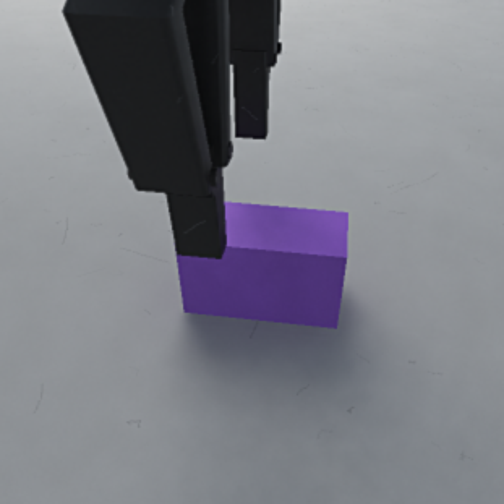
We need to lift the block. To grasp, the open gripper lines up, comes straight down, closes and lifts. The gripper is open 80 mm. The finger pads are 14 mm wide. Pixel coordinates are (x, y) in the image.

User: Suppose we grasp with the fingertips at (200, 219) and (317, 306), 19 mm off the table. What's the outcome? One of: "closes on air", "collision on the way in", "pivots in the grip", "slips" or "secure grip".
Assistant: secure grip
